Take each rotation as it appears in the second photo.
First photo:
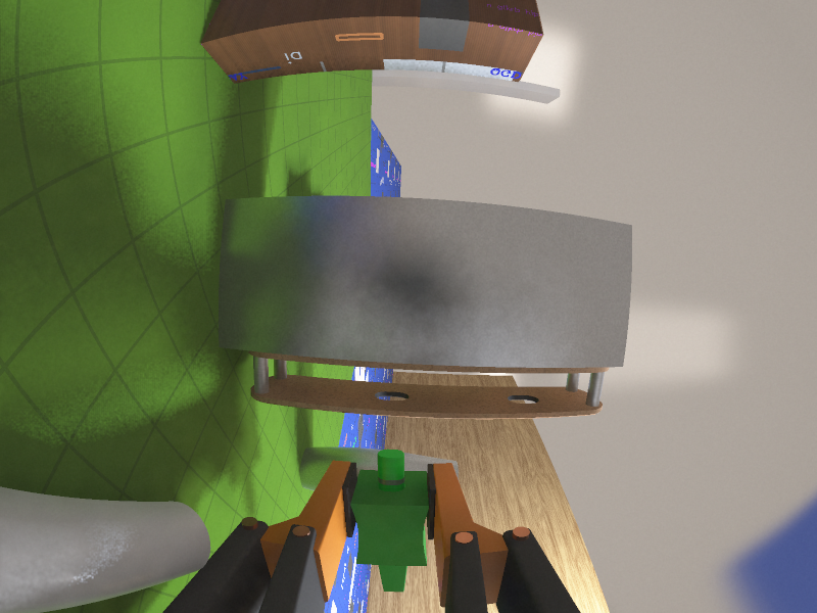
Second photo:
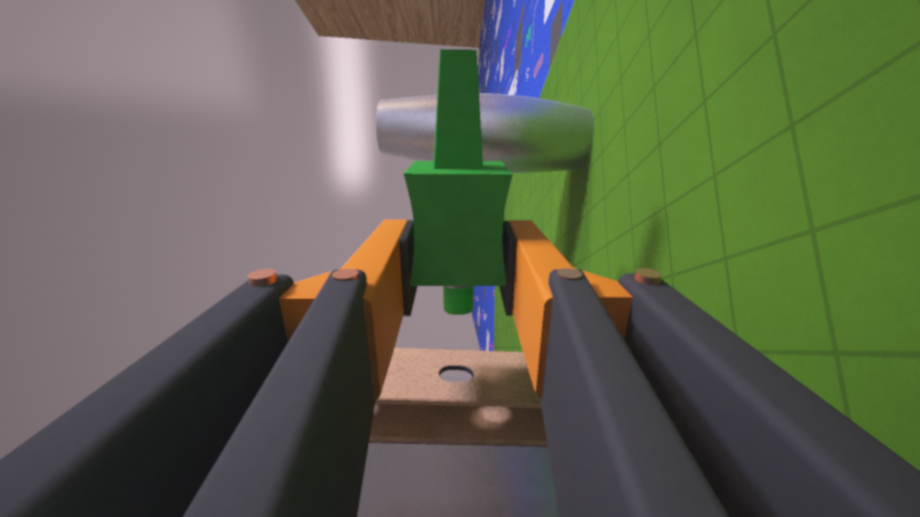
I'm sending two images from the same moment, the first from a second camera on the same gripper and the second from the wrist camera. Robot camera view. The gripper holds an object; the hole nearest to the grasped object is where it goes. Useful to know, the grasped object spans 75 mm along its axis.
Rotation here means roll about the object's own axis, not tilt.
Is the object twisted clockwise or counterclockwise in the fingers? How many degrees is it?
0.0°
